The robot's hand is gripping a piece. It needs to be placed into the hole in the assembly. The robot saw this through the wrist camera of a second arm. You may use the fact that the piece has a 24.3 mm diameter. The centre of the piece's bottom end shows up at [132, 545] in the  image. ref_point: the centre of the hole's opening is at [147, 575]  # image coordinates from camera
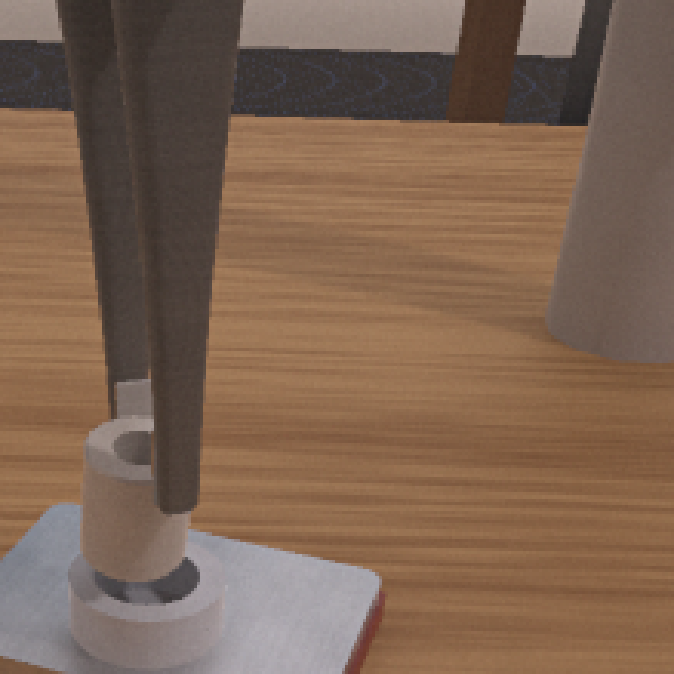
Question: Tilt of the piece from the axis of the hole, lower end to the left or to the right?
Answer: left

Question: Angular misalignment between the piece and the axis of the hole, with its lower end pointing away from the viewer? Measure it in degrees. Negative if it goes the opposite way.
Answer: 9

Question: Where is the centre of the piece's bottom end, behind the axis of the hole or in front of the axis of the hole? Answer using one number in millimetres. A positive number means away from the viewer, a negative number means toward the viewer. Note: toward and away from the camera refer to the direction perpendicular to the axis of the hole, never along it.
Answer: 1.2

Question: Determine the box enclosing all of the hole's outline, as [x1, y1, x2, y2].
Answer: [94, 546, 199, 605]

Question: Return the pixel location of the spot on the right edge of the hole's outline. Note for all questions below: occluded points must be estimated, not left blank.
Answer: [199, 576]

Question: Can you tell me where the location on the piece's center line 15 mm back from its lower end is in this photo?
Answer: [137, 494]

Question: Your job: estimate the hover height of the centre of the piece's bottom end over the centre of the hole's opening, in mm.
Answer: 7.1

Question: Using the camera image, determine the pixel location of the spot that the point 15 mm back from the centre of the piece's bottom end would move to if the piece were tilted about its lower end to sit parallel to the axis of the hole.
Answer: [133, 488]

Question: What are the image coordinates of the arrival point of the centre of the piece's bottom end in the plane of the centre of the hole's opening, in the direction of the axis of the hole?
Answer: [132, 571]
